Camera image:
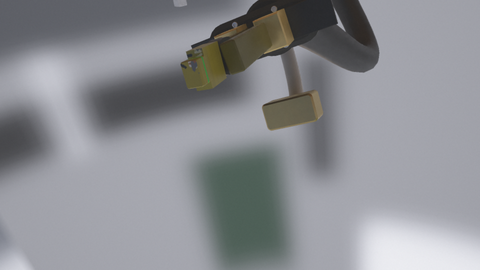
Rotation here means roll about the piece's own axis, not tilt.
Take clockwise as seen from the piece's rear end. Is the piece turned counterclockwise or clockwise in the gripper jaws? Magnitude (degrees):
7.7° counterclockwise
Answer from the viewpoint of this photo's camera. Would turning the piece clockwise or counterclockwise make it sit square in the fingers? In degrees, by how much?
7.7° counterclockwise
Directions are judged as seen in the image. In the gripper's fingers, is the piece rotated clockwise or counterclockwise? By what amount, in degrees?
7.7° clockwise
